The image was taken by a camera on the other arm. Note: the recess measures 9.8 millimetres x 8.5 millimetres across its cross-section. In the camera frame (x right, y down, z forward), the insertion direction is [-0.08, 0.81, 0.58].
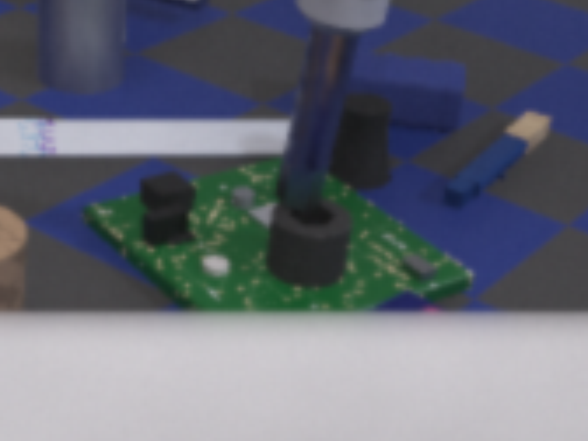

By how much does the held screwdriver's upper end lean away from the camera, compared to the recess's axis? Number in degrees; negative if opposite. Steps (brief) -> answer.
If it were straight, the held screwdriver would be seen about 62° from end-on
It's seen about 60° from end-on
Its upper end leans 62 - 60 = 2° towards the camera, so its bottom points away from the camera
Answer: -2
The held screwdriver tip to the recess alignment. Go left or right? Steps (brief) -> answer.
Bottom at [296, 201], recess at [312, 214]
Gap along the axis ≈ 0.5 mm
Pushed straight in, it lands at [296, 204]
Its miss has a component of 17.4 px left
Scale that way ≈ 4.91 px/mm
Offset = 17.4 / 4.91 = 3.5 mm
Answer: Right
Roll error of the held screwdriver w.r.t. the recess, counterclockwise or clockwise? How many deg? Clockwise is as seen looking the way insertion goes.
Can't tell exactly from this view: probably between 30° clockwise and 5° counterclockwise. I'd look again from closer, or from another side.
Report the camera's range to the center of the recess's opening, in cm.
28.1 cm
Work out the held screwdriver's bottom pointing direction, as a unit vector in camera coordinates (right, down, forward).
[-0.16, 0.78, 0.61]
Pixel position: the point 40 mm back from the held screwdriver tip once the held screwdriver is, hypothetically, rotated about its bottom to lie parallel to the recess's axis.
[319, 14]
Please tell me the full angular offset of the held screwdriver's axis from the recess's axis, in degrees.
5°
